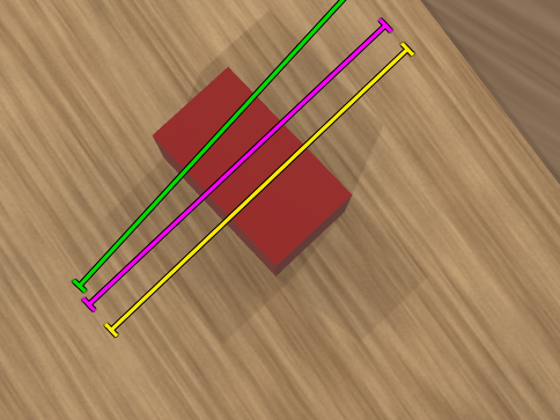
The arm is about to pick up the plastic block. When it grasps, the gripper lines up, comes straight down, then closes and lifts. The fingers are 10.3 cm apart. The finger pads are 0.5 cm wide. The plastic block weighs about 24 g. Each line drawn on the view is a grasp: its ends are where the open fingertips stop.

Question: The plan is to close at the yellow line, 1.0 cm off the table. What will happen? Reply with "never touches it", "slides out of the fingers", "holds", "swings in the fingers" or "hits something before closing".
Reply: holds
